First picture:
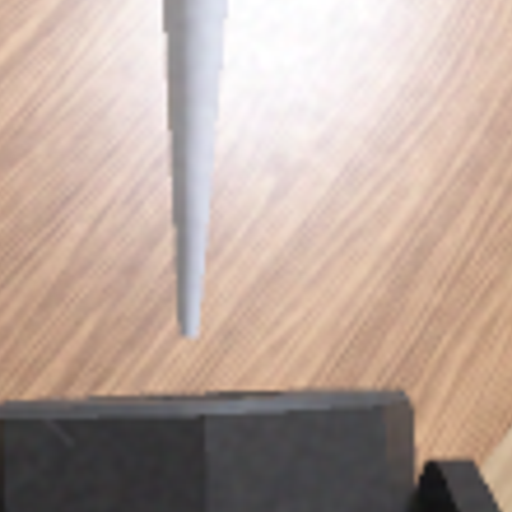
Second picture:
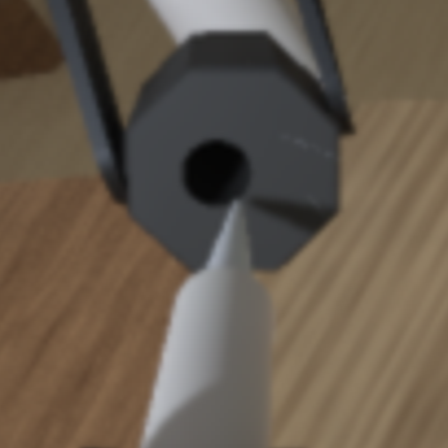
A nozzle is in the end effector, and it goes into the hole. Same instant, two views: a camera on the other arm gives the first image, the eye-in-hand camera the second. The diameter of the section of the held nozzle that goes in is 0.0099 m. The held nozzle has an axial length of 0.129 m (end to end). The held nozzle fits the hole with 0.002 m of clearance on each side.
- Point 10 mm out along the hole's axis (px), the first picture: x=210, y=293
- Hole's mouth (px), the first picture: x=214, y=396
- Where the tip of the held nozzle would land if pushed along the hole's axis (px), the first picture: x=190, y=395

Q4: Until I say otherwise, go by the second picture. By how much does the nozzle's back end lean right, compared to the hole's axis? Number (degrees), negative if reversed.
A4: -2.9

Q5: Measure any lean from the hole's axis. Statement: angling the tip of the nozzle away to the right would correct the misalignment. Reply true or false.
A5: false
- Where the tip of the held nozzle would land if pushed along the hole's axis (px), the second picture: x=237, y=198
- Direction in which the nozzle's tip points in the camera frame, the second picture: [0.06, -0.22, 0.97]
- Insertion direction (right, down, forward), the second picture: [0.01, -0.20, 0.98]
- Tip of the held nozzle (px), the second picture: x=238, y=205

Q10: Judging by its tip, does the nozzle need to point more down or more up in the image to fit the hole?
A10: down
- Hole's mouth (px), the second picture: x=216, y=173

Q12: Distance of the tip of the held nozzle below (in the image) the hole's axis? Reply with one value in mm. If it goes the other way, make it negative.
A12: 5
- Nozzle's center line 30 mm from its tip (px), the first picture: x=194, y=55
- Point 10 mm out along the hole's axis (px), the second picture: x=216, y=185
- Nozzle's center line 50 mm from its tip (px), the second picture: x=226, y=299
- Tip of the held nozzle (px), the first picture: x=188, y=337
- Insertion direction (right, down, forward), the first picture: [0.03, 0.98, -0.17]

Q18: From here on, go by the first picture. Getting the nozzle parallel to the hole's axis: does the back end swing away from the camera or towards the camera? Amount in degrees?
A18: Towards, 0.6°

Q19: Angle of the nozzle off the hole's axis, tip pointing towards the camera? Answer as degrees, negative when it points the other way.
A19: 0.6
